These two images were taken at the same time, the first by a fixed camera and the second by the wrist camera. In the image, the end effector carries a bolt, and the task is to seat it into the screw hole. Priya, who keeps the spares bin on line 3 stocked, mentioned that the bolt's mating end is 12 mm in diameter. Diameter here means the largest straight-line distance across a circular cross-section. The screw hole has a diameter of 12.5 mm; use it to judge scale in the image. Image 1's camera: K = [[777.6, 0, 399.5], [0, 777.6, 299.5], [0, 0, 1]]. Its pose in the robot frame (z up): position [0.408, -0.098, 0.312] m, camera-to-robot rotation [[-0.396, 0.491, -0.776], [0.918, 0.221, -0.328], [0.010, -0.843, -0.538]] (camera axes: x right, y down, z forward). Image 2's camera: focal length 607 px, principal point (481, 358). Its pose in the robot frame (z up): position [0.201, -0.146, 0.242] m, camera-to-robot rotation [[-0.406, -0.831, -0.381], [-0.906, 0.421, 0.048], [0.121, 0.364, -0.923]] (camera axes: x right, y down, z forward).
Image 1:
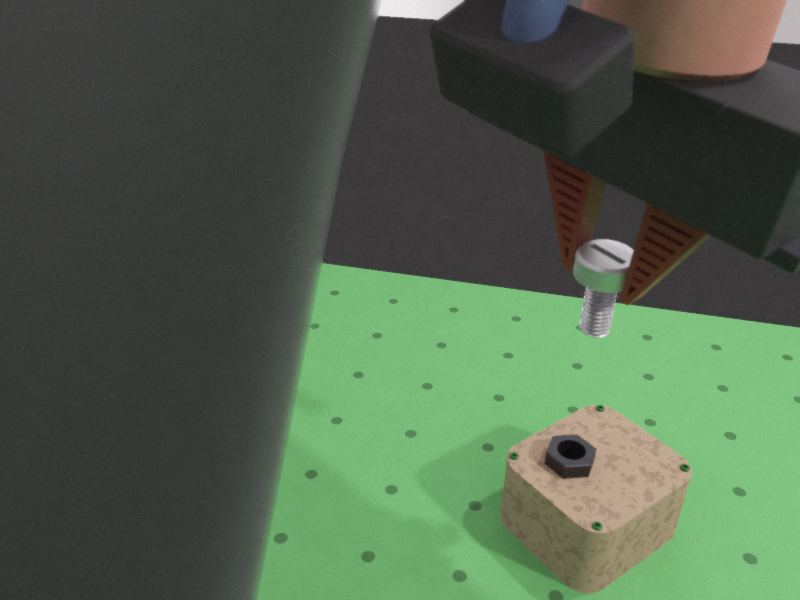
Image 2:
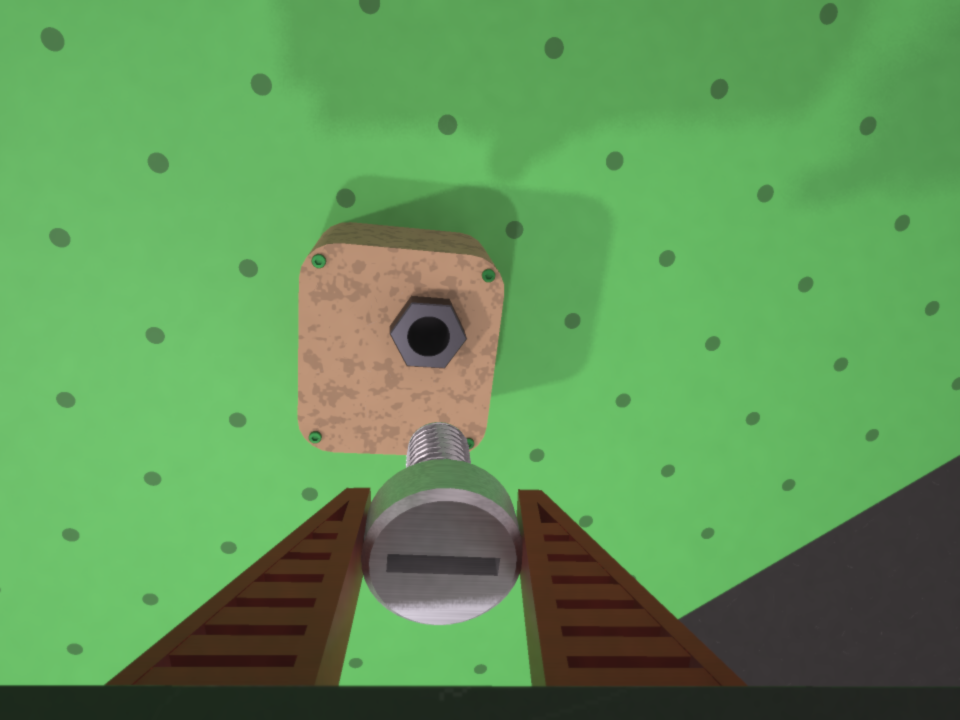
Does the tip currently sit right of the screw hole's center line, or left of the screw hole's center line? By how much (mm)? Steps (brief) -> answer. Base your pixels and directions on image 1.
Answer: Tip at (594, 329), screw hole at (571, 449)
Gap along the axis ≈ 64.6 mm
Pushed straight in, it lands at (573, 450)
Its miss has a component of 1.7 px right
Scale that way ≈ 2.35 px/mm
Offset = 1.7 / 2.35 = 0.7 mm
Final answer: Right, 0.7 mm
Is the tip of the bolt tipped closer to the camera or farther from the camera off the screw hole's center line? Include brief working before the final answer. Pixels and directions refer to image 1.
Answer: Tip at (594, 329)
30 mm back along its center line: (605, 265)
If it were straight, that would be at (606, 263)
The difference has a component of 2.2 px closer to the camera
At about 1.3 px/mm, that's 2.2 / 1.3 = 1.7 mm
Its tail end leans asin(1.7 / 30) = 3° that way, so its tip points farther from the camera
Final answer: Farther
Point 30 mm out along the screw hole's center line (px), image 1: (580, 396)
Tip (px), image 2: (437, 448)
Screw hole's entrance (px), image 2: (428, 336)
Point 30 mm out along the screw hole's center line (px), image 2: (433, 377)
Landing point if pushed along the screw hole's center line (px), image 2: (425, 337)
